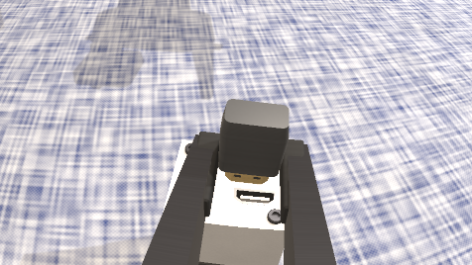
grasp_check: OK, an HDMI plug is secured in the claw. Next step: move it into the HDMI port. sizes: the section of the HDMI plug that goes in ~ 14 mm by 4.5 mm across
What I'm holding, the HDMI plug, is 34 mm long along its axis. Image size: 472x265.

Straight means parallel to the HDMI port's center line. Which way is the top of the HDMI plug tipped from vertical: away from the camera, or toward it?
toward

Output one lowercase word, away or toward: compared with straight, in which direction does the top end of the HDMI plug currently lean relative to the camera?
toward

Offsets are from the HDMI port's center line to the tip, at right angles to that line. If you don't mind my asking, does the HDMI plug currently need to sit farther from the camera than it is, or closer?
farther

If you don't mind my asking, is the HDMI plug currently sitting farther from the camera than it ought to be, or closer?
closer

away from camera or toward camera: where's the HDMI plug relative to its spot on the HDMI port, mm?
toward camera, 9.2 mm

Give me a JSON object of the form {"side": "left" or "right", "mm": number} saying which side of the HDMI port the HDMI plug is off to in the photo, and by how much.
{"side": "left", "mm": 3.9}

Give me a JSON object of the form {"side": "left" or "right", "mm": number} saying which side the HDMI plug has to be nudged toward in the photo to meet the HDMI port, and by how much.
{"side": "right", "mm": 3.9}

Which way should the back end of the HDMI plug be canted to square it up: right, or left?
It should be canted left.

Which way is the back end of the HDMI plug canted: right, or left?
It's canted right.

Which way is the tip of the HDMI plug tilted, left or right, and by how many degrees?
Left, 2 degrees
